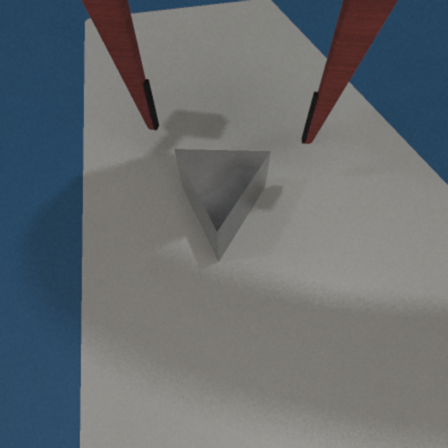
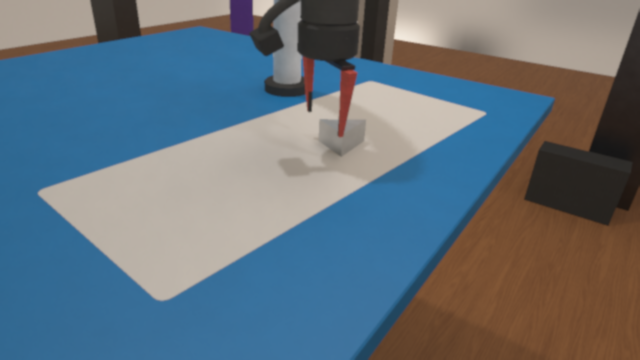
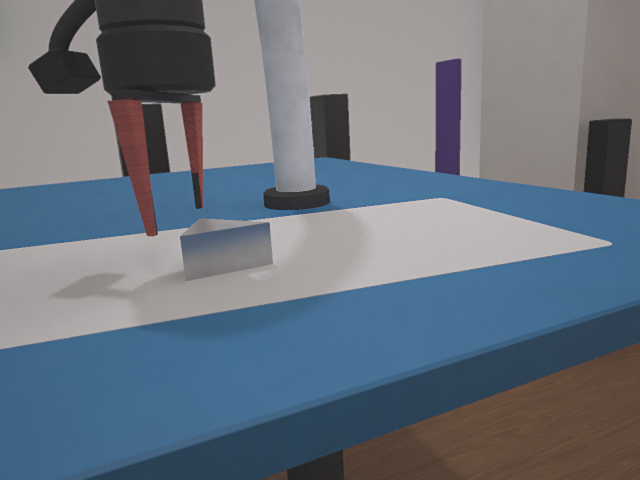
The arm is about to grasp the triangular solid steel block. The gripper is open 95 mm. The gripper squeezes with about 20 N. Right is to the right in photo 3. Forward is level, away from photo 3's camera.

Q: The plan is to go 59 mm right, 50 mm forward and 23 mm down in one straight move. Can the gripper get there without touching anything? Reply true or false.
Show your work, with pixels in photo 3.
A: Path of the gripper's tip: [179, 220] to [261, 229]
Height above the table: 40 mm to 18 mm
After 21 mm, a finger hits the triangular solid steel block at [179, 236].
Answer: false
